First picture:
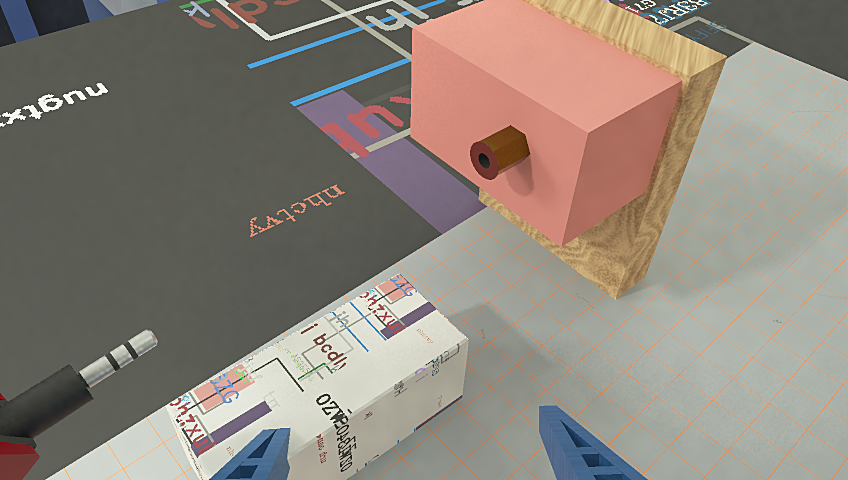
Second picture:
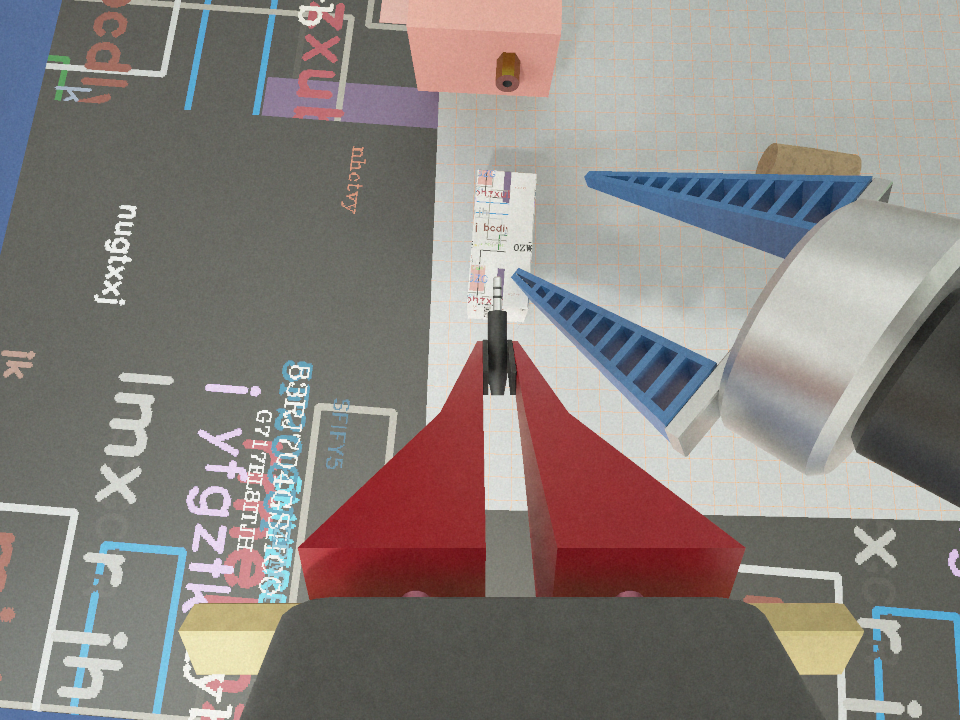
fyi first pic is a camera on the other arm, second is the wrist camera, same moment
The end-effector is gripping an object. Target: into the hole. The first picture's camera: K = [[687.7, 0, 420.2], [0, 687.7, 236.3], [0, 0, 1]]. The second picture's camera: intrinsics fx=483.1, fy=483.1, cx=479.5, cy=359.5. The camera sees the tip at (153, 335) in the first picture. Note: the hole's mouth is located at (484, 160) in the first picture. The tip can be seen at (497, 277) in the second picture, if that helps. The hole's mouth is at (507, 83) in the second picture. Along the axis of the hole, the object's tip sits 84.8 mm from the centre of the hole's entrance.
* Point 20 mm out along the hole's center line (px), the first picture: (421, 194)
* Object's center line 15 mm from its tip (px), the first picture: (76, 384)
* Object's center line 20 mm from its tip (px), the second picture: (497, 327)
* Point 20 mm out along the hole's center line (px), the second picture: (505, 127)
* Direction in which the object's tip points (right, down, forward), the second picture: [0.00, -1.00, 0.09]
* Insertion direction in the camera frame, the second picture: [0.05, -0.99, 0.15]
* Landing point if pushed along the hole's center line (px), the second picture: (507, 83)
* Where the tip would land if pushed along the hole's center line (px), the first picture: (483, 160)
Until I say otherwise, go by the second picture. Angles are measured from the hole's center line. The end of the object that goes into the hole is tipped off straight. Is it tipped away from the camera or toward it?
toward
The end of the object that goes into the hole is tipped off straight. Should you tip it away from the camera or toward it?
away
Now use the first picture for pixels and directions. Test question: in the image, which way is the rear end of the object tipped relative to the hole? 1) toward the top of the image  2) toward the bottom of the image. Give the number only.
2
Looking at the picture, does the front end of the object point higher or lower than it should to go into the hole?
higher
